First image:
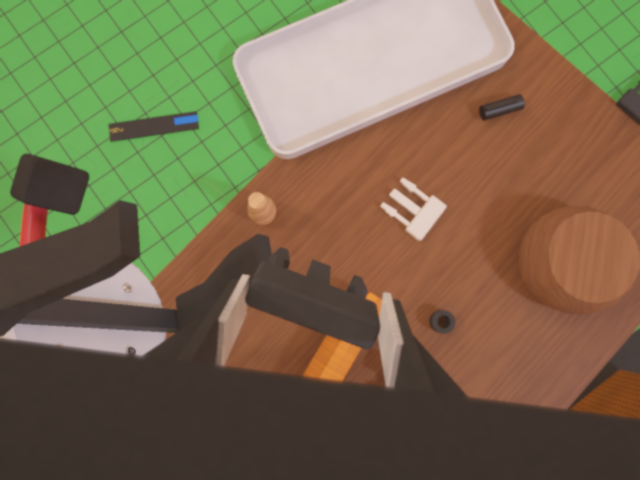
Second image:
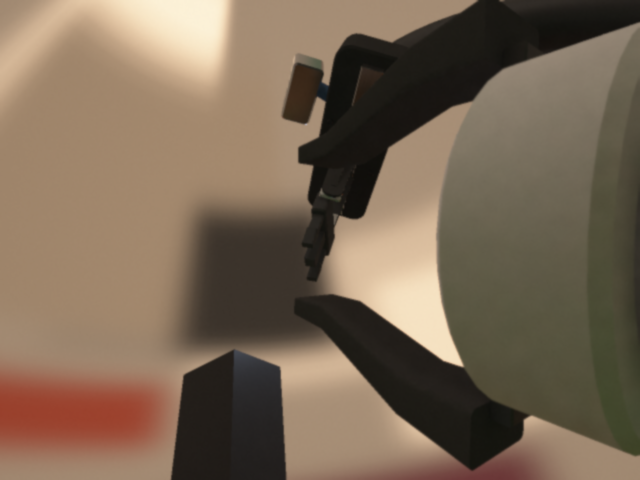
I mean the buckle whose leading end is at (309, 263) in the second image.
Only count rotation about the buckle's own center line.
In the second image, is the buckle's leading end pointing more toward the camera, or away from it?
toward
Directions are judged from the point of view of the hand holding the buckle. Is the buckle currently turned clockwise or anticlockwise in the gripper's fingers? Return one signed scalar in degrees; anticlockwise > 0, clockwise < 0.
-14
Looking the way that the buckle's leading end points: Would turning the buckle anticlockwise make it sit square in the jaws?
yes
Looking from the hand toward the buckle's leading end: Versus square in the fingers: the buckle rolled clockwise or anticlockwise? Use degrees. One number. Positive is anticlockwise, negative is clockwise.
-14
